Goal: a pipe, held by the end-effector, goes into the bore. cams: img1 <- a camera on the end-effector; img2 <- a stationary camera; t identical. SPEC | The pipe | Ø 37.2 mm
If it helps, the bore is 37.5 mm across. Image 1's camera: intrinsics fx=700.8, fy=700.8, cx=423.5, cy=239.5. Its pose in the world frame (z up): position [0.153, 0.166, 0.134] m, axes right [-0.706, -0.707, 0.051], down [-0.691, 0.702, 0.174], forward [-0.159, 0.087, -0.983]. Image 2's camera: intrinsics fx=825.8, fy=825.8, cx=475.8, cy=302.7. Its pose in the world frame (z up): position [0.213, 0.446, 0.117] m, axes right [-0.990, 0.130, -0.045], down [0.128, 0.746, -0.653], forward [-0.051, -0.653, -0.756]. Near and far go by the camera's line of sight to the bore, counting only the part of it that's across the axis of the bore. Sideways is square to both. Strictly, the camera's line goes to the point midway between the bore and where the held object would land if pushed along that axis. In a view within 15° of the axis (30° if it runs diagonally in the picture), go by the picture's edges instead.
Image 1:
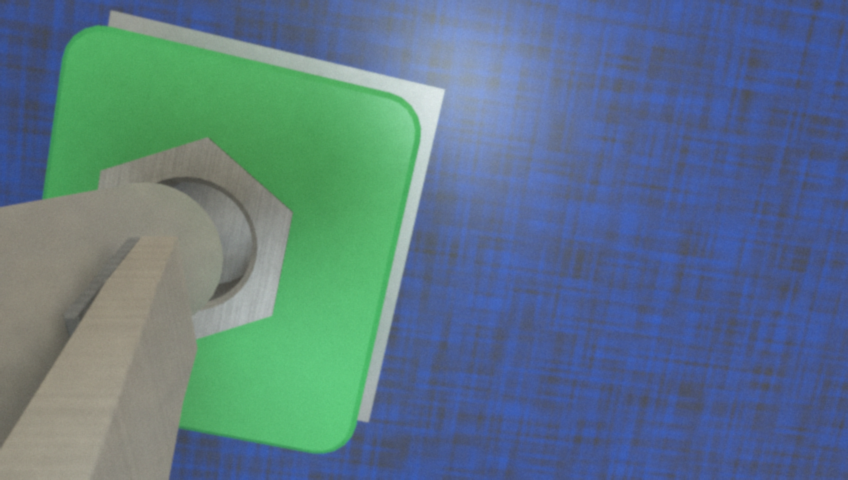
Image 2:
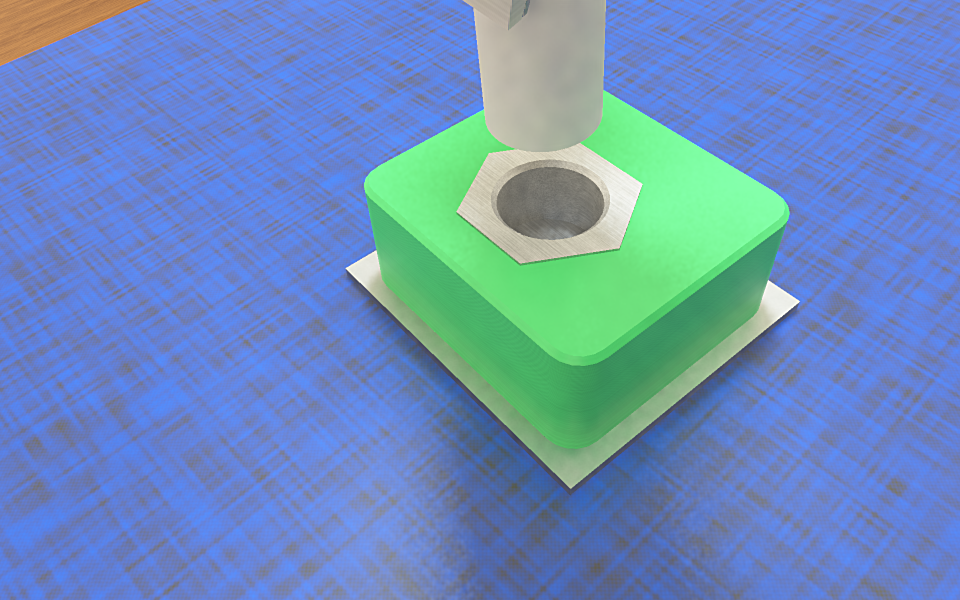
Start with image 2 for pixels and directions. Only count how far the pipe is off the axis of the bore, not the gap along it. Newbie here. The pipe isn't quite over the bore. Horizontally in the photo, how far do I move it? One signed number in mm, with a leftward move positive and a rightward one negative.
-2.9 mm

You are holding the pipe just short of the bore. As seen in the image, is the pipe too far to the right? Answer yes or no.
No

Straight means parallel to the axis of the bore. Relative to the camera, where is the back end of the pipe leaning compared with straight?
Toward the camera

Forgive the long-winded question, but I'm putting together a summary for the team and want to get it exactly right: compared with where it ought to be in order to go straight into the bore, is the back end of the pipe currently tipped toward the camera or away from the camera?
Toward

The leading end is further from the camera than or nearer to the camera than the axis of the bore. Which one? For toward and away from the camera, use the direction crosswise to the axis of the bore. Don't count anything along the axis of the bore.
further

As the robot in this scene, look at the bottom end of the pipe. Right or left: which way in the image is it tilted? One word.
right
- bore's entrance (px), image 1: (188, 244)
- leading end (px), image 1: (149, 255)
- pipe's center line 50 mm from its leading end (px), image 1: (43, 304)
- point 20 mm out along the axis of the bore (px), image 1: (167, 258)
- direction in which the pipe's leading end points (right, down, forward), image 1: [0.00, -0.15, 0.99]
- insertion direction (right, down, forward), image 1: [-0.05, -0.17, 0.98]
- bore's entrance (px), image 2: (550, 197)
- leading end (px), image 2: (543, 113)
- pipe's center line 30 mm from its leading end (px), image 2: (540, 29)
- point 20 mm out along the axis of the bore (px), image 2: (551, 152)
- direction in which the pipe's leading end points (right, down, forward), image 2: [0.09, 0.63, 0.77]
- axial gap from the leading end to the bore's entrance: 34.0 mm
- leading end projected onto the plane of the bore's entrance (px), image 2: (541, 194)
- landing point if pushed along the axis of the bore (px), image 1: (187, 233)

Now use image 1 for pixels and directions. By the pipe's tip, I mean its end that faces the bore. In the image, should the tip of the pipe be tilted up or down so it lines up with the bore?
up
